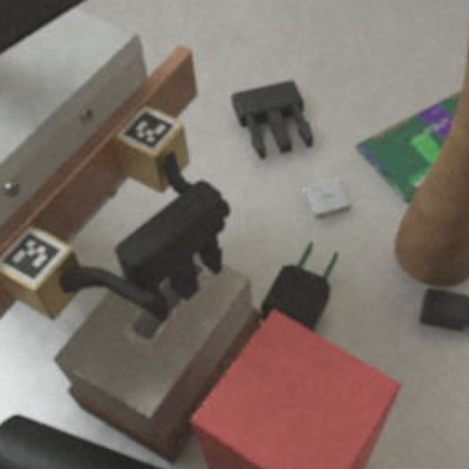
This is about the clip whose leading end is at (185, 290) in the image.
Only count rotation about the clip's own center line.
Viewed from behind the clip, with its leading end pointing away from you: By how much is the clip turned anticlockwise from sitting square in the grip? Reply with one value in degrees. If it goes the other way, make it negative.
-12.1
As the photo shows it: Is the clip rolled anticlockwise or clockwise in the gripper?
clockwise
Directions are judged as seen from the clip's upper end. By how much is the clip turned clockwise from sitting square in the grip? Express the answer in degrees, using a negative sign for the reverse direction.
12.1
